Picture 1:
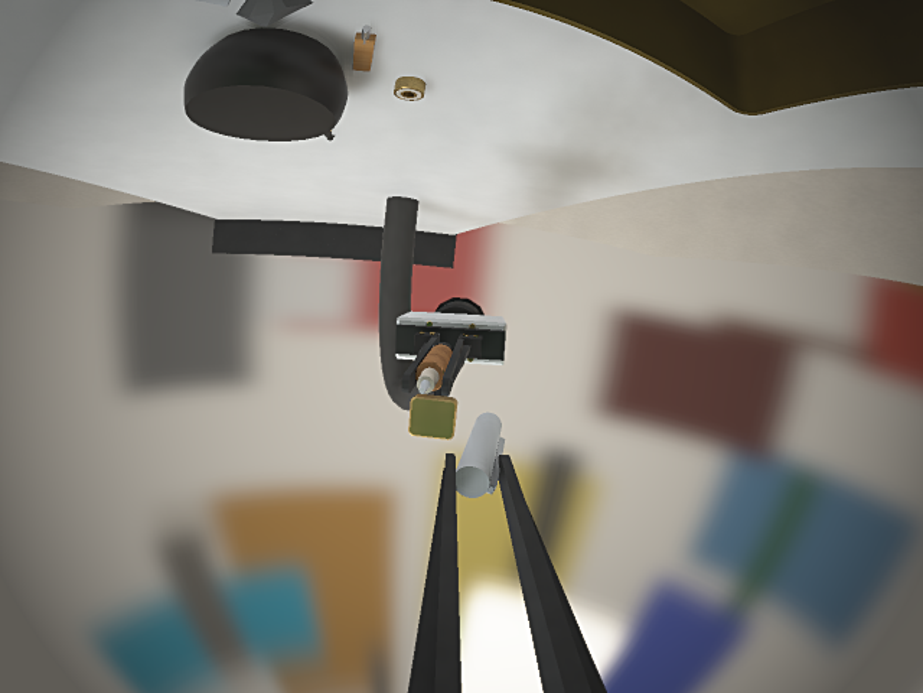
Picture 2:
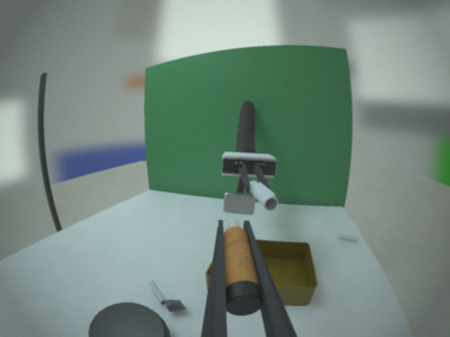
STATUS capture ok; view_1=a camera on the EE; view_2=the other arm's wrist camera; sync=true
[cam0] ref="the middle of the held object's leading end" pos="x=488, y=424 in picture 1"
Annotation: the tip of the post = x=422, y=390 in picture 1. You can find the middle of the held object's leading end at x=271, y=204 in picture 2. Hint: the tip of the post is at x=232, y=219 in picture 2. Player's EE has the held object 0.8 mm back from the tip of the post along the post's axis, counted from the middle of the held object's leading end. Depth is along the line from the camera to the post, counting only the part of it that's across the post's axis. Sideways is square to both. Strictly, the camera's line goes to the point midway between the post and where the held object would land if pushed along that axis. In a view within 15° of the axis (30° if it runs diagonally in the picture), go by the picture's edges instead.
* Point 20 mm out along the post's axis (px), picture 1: x=413, y=405
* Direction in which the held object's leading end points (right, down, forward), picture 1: [0.18, -0.17, 0.97]
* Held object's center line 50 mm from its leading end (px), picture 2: x=253, y=186
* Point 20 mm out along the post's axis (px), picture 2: x=231, y=209
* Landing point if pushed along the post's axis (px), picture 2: x=271, y=204
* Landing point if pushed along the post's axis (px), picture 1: x=488, y=424
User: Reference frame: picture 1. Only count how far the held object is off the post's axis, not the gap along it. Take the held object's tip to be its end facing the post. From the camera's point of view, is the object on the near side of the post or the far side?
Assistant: The far side.
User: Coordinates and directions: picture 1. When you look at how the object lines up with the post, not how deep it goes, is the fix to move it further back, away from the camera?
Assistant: No
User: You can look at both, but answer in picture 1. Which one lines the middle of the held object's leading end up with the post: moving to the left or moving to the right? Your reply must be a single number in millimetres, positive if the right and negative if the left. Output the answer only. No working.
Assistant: -31.9
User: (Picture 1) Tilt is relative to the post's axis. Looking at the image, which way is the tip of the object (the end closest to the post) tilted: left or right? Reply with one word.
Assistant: right
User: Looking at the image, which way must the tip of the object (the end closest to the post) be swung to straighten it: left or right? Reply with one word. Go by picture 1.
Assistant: left
